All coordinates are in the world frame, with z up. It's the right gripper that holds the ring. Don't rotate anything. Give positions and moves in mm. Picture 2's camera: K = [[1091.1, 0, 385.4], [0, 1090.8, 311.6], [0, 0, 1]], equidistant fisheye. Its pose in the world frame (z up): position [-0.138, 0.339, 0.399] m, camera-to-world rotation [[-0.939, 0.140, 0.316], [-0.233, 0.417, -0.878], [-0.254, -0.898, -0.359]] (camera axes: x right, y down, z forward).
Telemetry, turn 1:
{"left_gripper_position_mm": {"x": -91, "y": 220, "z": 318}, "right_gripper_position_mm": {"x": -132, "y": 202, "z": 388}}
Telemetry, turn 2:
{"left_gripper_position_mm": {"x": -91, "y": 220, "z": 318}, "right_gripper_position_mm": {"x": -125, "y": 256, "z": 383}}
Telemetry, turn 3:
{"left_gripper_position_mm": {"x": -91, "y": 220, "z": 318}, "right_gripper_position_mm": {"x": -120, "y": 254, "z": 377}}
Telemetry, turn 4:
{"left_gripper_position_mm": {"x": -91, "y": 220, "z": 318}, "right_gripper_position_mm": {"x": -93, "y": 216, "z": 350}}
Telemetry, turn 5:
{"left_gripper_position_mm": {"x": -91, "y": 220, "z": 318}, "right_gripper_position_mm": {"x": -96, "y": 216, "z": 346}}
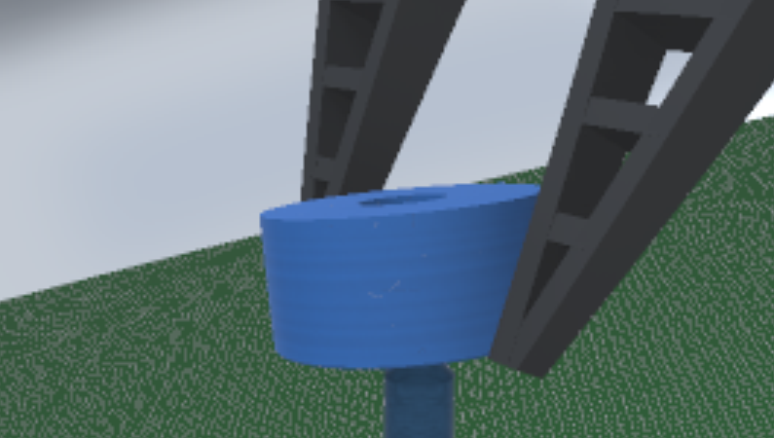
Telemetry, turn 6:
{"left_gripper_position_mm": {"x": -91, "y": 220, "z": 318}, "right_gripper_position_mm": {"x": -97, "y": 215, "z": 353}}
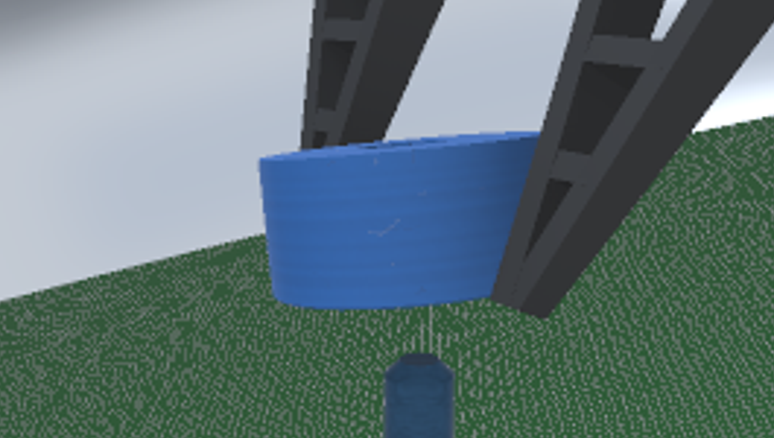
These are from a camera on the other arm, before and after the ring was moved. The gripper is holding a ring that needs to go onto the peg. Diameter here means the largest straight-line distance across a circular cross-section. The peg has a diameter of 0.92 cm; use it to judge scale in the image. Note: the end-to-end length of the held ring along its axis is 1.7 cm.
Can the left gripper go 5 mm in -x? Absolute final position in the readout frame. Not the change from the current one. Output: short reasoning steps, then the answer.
Now at {"x": -91, "y": 220, "z": 318}
Move by {"x": -5, "y": 0, "z": 0}
x: -91 - 5 = -96
y: 220 + 0 = 220
z: 318 + 0 = 318
So: {"x": -96, "y": 220, "z": 318}
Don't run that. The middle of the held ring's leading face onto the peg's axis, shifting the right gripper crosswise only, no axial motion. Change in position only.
{"x": -1, "y": 2, "z": 0}
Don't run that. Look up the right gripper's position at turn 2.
{"x": -125, "y": 256, "z": 383}
